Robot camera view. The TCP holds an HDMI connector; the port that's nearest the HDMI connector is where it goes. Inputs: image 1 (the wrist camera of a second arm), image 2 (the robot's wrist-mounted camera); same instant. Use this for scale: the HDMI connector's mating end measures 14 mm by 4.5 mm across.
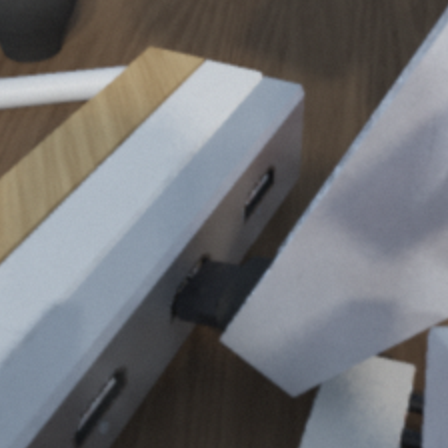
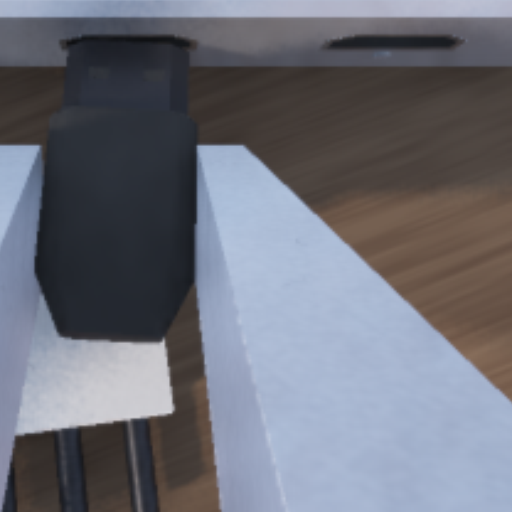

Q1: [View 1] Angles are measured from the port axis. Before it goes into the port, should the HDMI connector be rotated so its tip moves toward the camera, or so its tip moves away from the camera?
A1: It should be rotated so its tip moves toward the camera.

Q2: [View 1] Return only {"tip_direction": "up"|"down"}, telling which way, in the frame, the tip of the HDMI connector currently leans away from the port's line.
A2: {"tip_direction": "down"}

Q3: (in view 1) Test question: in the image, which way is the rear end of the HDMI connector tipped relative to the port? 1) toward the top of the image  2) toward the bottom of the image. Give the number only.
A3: 1
